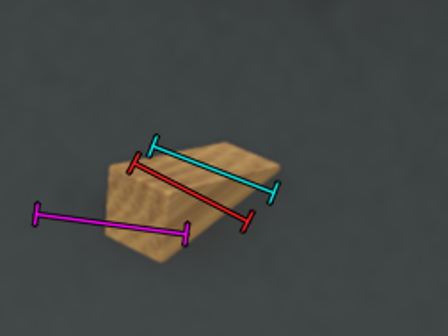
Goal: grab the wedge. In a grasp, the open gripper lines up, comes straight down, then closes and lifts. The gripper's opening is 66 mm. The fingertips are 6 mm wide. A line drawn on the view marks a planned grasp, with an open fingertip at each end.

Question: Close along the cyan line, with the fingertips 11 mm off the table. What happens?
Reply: It's held firmly, and lifts cleanly.
